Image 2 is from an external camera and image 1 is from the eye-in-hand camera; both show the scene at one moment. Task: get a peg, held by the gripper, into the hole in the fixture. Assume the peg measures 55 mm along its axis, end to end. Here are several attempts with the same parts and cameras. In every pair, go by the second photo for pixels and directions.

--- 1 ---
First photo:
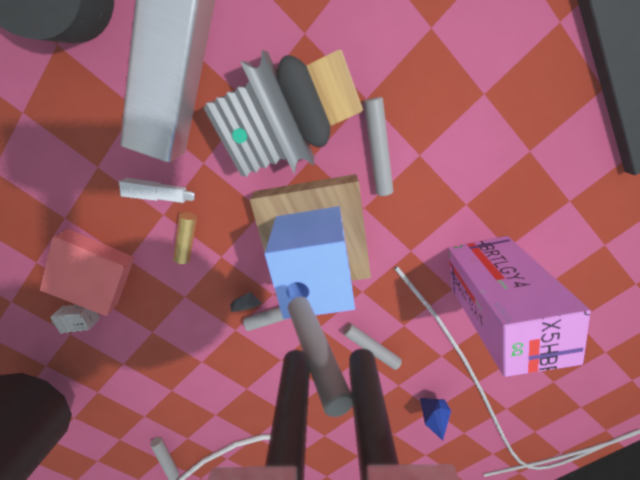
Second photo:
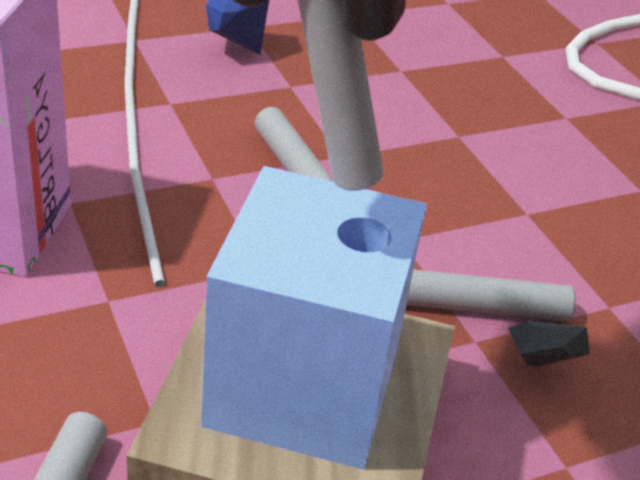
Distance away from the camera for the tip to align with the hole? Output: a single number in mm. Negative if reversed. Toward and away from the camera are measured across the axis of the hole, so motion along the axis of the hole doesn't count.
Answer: 4

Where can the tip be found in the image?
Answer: [359, 179]

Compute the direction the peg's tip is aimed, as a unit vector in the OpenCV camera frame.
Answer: [0.18, 0.83, 0.52]

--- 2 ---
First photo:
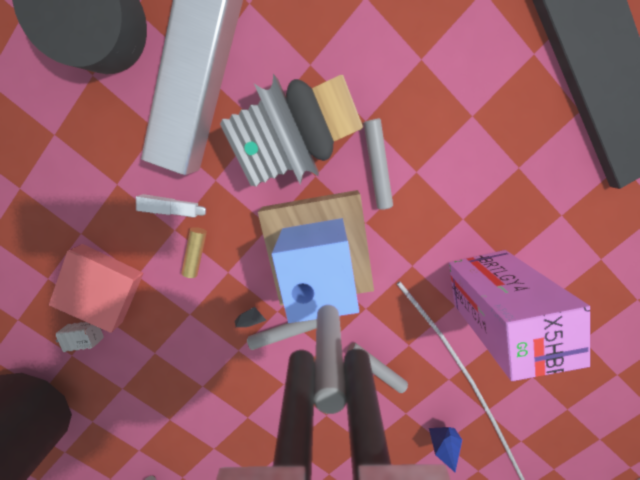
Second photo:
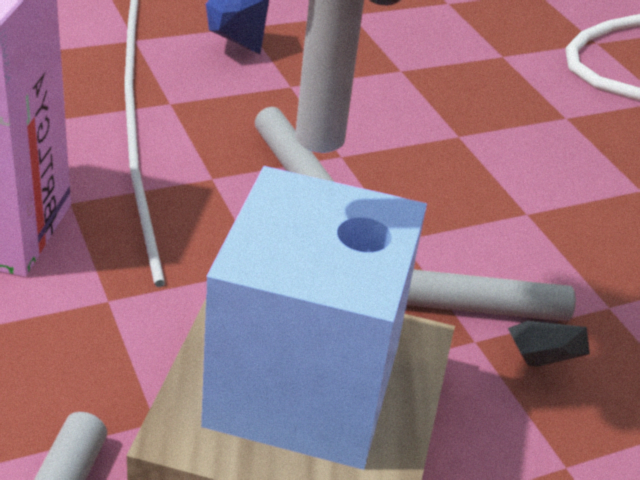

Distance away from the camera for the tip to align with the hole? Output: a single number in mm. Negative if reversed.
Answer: -4

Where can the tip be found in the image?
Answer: [320, 140]

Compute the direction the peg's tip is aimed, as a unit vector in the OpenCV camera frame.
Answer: [-0.10, 0.77, 0.64]

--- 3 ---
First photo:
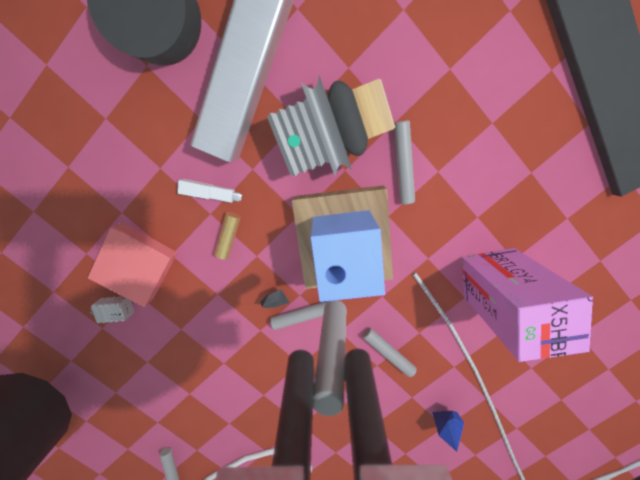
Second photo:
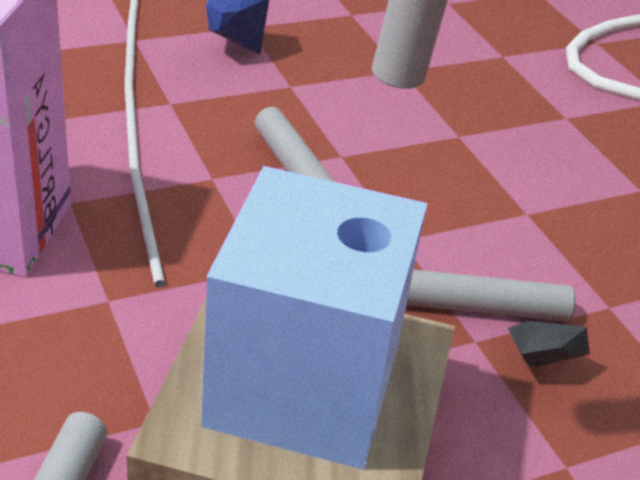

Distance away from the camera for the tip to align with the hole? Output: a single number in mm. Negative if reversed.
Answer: 1

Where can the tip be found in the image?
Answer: [397, 77]

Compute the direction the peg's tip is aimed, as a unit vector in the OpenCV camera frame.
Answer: [-0.19, 0.78, 0.60]

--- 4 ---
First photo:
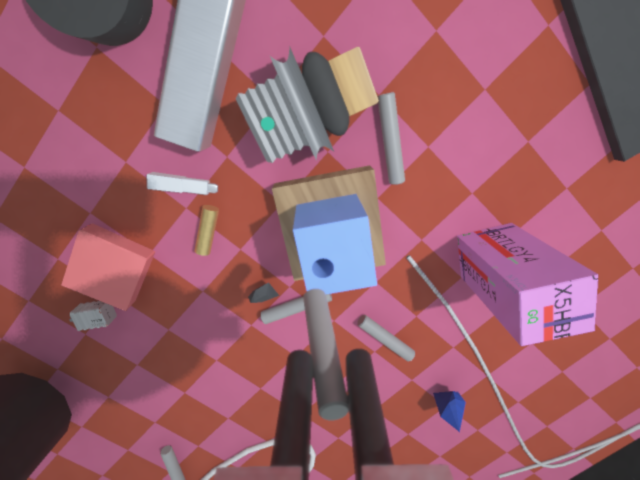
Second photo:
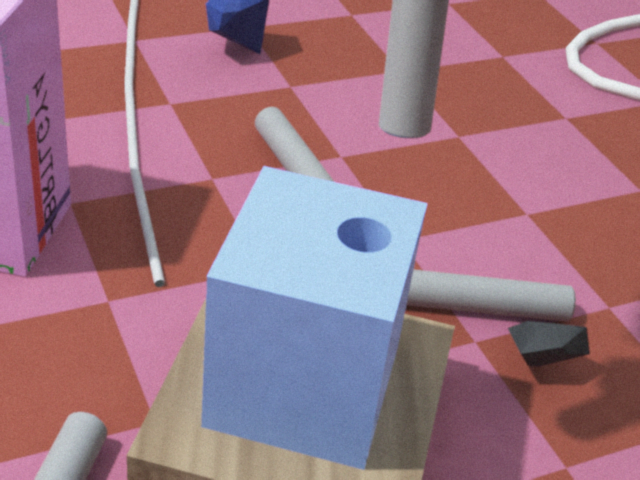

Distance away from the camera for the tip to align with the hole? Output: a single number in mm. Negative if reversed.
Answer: 2

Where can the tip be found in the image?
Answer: [404, 130]

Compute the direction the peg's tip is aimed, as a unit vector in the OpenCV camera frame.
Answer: [-0.08, 0.89, 0.44]

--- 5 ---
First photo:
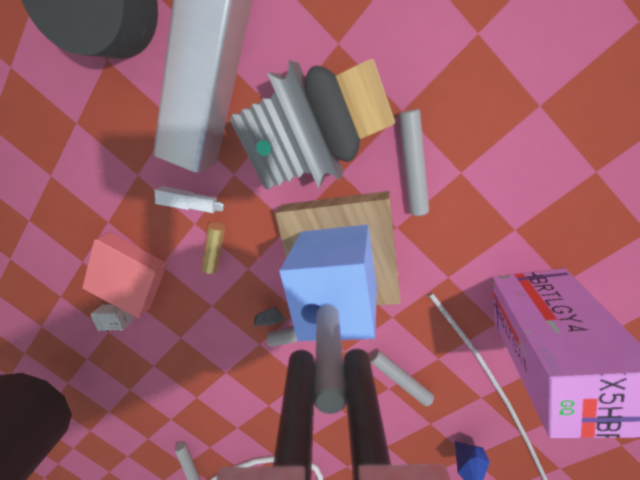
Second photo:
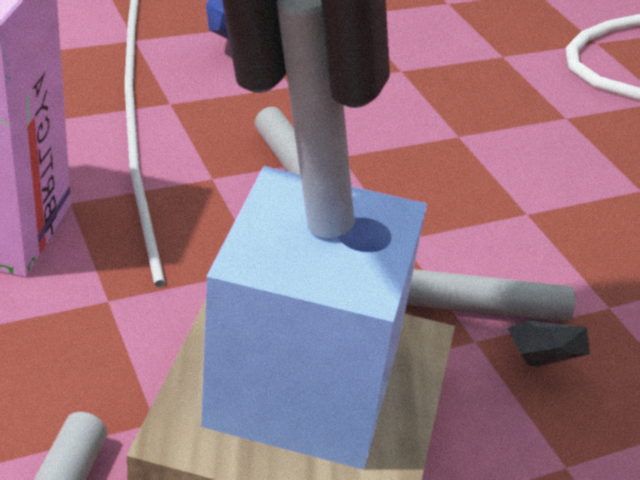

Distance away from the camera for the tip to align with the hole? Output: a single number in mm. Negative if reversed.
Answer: -1

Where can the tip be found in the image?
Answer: [331, 224]

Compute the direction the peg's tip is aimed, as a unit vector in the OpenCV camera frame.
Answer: [0.09, 0.74, 0.67]
